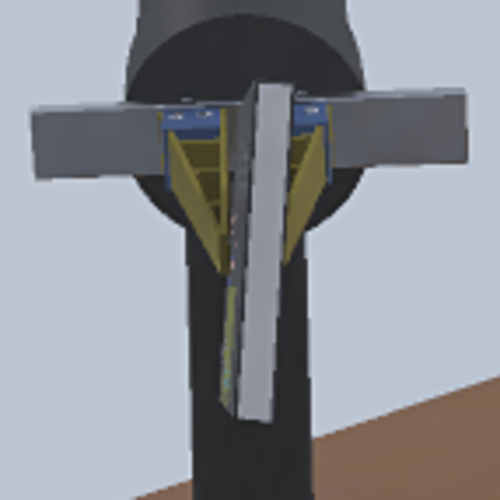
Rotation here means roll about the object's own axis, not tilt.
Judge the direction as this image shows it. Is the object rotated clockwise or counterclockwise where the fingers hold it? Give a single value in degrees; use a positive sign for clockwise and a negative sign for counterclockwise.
7
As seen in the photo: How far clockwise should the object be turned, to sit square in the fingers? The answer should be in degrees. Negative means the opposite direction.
-7
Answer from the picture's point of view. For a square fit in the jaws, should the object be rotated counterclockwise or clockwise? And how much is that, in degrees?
Counterclockwise, 7°
